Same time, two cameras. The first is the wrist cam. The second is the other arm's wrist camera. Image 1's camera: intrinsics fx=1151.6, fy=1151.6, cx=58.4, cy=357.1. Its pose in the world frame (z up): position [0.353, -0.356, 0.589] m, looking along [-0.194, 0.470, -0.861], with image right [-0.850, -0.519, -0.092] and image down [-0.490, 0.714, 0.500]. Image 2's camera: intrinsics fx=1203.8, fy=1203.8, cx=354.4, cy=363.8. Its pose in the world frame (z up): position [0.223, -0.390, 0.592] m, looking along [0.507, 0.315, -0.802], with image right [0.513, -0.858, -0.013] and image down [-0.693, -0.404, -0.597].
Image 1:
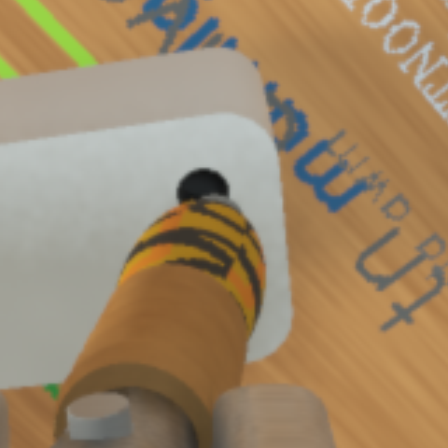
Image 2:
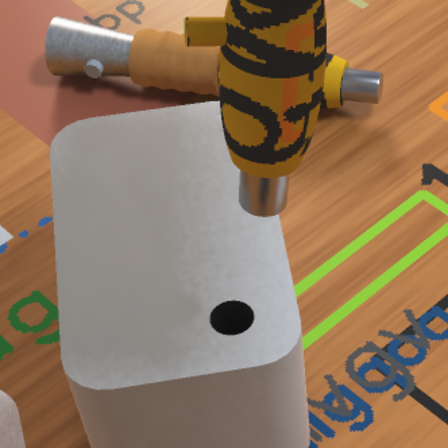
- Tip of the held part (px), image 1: (215, 224)
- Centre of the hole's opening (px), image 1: (203, 192)
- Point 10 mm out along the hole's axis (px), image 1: (204, 222)
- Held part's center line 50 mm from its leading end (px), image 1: (148, 408)
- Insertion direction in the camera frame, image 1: [0.09, -0.50, 0.86]
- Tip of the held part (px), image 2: (262, 202)
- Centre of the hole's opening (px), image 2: (232, 317)
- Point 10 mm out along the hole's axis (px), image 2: (225, 277)
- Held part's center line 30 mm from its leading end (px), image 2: (276, 13)
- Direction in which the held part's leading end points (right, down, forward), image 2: [-0.11, 0.69, 0.71]
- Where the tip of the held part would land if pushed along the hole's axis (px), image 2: (275, 319)
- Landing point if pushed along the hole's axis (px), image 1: (210, 143)
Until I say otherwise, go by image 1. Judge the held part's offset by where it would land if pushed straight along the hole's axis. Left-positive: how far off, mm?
-1.3 mm
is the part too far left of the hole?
no
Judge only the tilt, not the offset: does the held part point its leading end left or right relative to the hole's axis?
Right
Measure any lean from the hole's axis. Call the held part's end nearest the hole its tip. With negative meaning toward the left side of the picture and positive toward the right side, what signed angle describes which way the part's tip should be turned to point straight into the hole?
-7°
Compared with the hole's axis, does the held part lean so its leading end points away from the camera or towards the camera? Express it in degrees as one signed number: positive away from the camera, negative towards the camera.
+8
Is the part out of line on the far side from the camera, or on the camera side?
On the camera side, 6.9 mm.
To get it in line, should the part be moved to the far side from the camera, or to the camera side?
To the far side from the camera, 6.9 mm.
